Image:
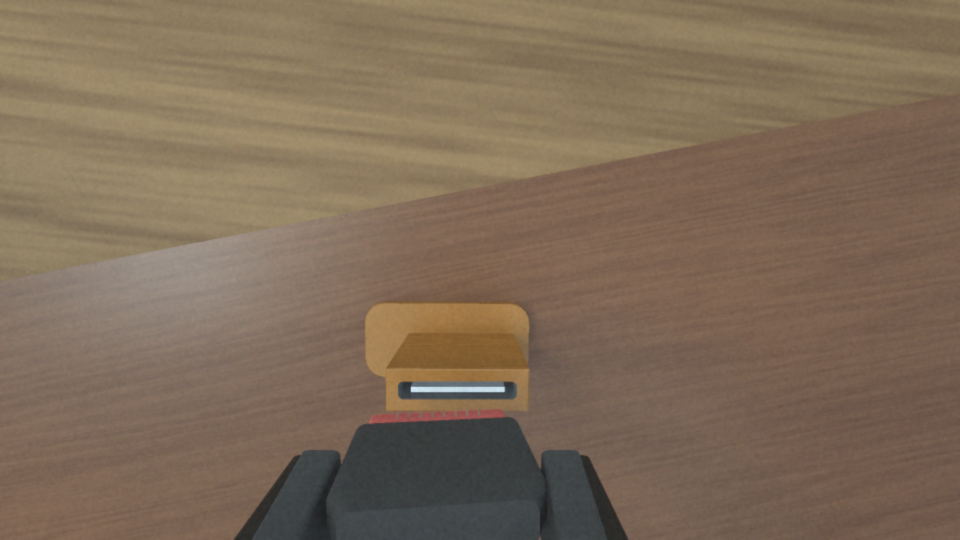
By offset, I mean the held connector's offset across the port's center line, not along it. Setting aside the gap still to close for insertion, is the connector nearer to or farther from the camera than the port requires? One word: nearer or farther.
farther
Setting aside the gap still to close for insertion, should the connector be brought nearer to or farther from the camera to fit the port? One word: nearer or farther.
nearer
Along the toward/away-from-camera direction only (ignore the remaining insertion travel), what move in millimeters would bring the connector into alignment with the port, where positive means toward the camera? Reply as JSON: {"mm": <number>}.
{"mm": 3.4}
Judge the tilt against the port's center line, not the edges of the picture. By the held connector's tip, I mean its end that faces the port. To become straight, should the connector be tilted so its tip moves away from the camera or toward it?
It should be tilted so its tip moves toward the camera.
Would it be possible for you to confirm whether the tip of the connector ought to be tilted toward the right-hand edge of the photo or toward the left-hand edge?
It ought to be tilted toward the right-hand edge.
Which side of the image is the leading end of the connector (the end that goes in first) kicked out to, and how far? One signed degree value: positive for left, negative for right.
5°
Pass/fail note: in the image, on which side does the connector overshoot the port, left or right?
Left
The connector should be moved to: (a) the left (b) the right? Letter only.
b
